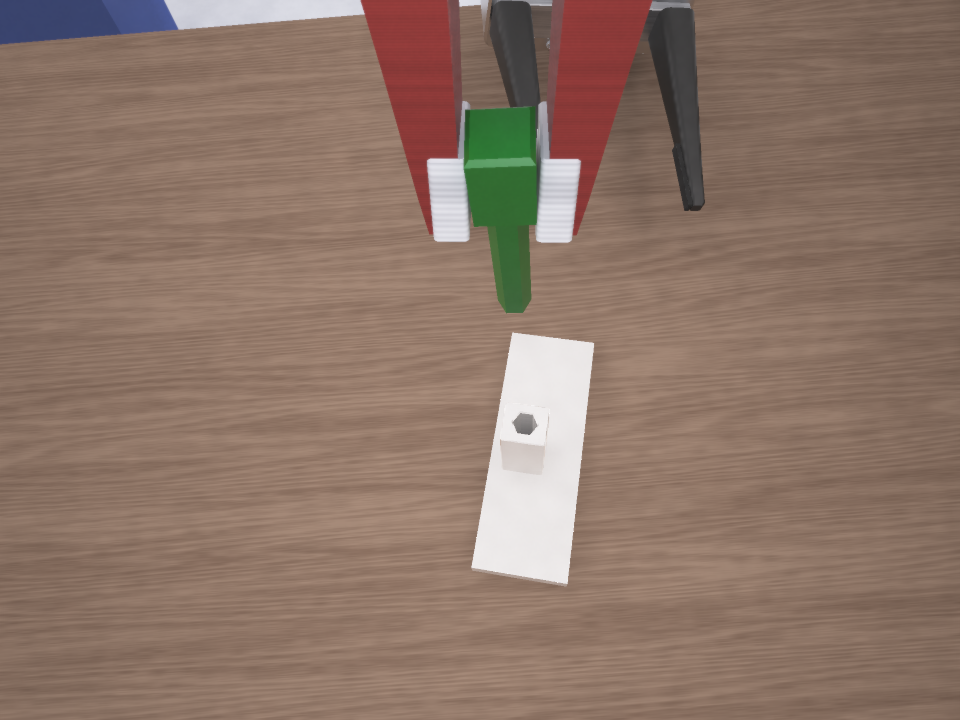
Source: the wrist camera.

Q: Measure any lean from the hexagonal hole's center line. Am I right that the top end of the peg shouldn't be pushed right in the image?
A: No
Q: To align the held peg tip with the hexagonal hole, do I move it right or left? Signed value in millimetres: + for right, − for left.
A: 3.7
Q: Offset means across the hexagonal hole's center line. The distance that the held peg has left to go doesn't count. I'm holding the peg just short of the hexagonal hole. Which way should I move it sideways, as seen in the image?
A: Right.
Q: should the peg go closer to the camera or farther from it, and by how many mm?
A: closer to the camera, 0.7 mm
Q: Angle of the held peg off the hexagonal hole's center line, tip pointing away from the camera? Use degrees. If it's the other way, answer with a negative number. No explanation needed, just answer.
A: 7.2
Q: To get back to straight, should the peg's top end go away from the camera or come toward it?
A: Away
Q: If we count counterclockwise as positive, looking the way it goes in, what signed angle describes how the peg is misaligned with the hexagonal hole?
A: 8.5°
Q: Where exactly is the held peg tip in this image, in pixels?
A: (514, 300)
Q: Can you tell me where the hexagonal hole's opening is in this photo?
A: (525, 423)
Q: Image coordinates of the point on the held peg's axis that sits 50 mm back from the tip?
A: (505, 194)
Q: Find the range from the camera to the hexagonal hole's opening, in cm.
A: 26.3 cm
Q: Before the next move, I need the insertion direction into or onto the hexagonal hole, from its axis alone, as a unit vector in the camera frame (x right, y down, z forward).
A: [0.05, 0.46, 0.89]
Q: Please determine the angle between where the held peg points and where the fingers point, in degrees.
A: 17.9°
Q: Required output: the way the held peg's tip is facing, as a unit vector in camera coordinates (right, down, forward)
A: [0.09, 0.34, 0.93]
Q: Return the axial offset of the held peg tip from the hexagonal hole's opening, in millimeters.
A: 86.3 mm
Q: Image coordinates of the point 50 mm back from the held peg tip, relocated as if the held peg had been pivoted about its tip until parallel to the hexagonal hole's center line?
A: (513, 169)
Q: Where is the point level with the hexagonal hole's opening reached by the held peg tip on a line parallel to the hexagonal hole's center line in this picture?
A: (515, 421)
